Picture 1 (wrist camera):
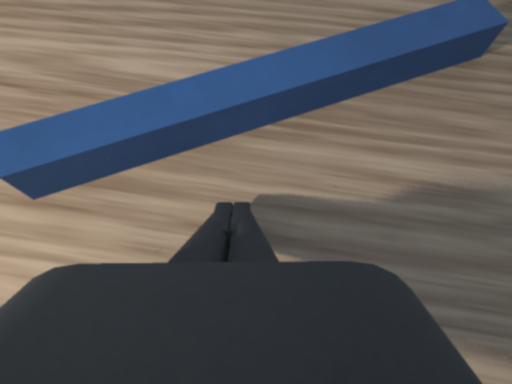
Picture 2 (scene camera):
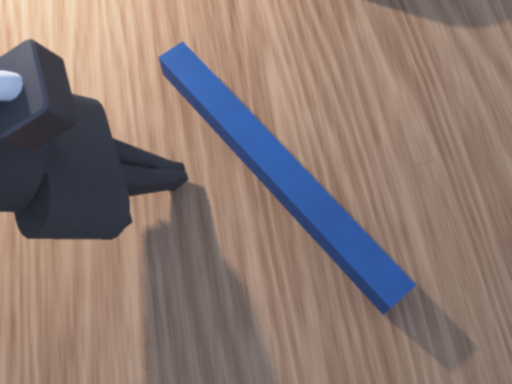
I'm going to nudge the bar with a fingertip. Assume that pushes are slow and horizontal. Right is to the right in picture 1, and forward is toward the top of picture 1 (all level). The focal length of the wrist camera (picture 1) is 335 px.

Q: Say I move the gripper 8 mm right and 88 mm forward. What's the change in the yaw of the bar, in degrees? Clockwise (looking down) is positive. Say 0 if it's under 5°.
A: 15
